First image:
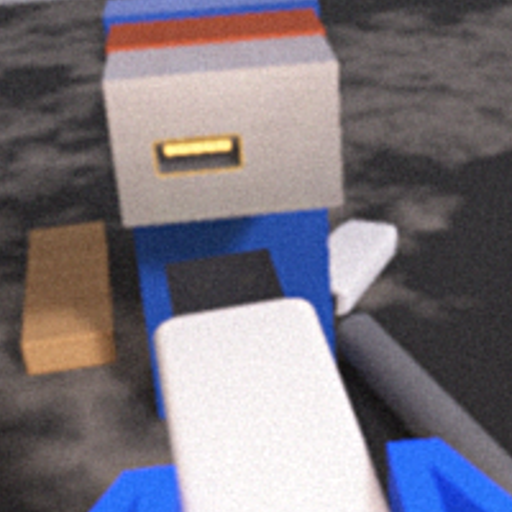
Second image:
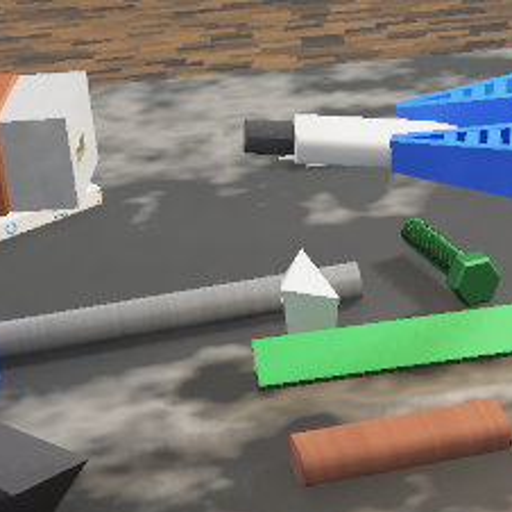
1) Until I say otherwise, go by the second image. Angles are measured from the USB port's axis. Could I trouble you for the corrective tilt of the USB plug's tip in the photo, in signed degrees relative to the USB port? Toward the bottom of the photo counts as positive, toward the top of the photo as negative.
+6.6°
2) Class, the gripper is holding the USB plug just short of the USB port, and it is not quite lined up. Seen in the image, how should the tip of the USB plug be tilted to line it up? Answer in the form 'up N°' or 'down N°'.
down 6.6°
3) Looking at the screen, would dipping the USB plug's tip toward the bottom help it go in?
Yes
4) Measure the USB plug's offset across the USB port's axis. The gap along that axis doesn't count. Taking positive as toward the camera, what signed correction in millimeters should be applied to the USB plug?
+1.2 mm
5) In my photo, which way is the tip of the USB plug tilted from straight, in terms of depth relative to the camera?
Toward the camera
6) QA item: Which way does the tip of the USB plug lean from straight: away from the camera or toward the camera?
The tip leans 8.1° toward the camera.
